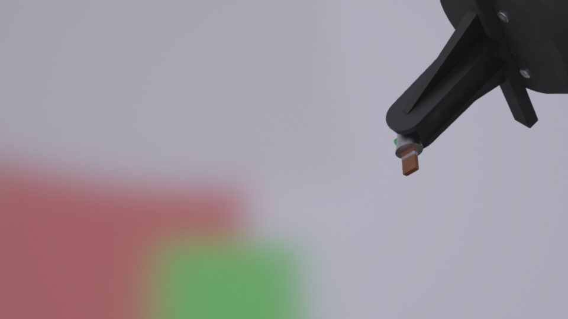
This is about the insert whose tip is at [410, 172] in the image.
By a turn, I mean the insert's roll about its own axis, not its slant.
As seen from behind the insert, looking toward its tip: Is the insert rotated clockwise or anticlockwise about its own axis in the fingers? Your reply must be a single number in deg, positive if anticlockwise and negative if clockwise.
-22.0
